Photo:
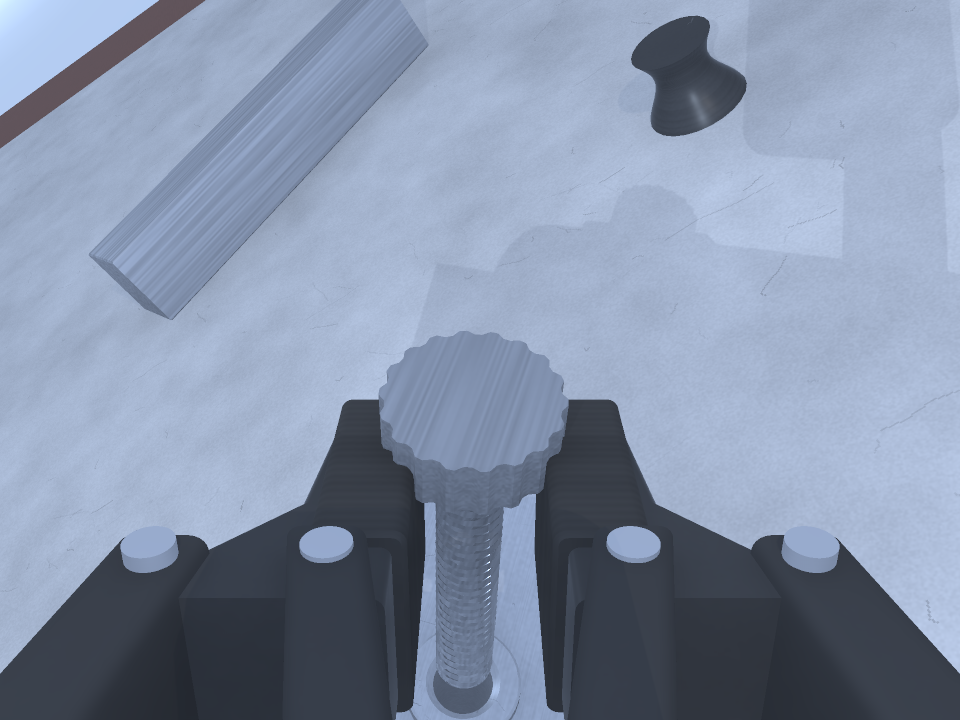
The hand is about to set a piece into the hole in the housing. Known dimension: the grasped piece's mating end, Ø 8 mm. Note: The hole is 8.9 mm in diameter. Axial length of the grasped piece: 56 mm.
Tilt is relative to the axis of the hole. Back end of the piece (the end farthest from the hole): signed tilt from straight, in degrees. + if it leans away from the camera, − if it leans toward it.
7.2°
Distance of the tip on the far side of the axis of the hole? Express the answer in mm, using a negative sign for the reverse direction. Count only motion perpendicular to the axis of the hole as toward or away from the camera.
-0.1
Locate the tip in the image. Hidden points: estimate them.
x=464, y=663
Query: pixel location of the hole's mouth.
x=463, y=681
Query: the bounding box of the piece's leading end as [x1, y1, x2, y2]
[437, 639, 491, 689]
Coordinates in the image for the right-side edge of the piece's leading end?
x=491, y=665
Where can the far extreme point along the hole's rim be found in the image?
x=464, y=652
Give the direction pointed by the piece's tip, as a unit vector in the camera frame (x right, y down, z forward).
[-0.03, 0.70, 0.72]
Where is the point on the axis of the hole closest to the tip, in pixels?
x=464, y=663
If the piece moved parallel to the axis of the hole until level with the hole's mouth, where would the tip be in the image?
x=463, y=682
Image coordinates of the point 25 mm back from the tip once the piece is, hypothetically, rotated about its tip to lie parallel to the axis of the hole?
x=468, y=589
